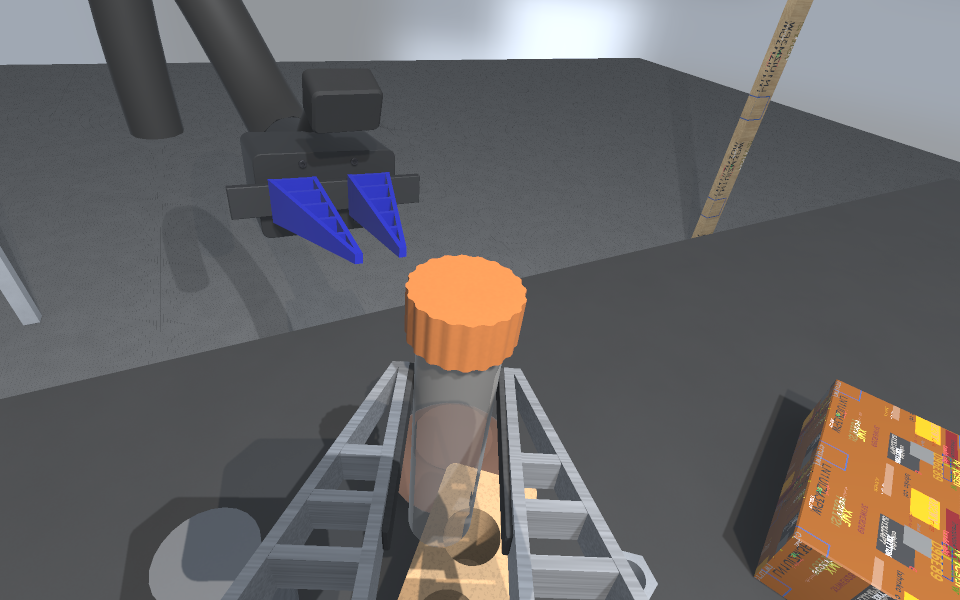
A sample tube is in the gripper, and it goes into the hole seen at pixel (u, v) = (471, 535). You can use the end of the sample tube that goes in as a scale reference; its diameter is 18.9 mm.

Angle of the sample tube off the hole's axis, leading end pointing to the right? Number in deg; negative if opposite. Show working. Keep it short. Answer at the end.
Leading end at (439, 517)
50 mm back along its center line: (452, 408)
If it were straight, that would be at (447, 408)
The difference has a component of 5.3 px to the right
At about 4.19 px/mm, that's 5.3 / 4.19 = 1.3 mm
Its tail end leans asin(1.3 / 50) = 1° that way, so its leading end points to the left
So: -1
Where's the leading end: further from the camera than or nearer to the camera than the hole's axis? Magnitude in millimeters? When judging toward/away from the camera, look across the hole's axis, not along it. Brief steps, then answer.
Leading end at (439, 517), hole at (471, 535)
Gap along the axis ≈ 19.9 mm
Pushed straight in, it lands at (437, 548)
Its miss has a component of 17.0 px nearer to the camera
Scale that way ≈ 3.05 px/mm
Offset = 17.0 / 3.05 = 5.6 mm
So: nearer, 5.6 mm
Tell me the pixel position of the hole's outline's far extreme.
(474, 508)
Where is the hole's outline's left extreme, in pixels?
(443, 532)
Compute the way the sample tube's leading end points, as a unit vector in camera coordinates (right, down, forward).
[-0.11, 0.79, 0.60]
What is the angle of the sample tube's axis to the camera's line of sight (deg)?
28°
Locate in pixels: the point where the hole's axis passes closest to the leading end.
(476, 503)
